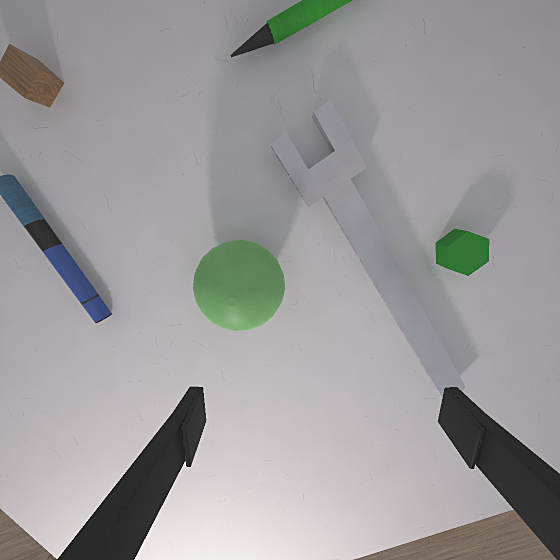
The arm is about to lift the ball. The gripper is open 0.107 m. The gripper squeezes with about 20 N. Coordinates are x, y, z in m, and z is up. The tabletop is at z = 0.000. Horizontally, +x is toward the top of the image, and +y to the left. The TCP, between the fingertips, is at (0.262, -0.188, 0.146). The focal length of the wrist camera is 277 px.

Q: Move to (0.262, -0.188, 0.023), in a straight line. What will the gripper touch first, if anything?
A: The ball

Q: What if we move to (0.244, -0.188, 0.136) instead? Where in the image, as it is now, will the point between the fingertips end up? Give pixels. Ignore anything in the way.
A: (318, 418)

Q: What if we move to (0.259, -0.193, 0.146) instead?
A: (332, 409)
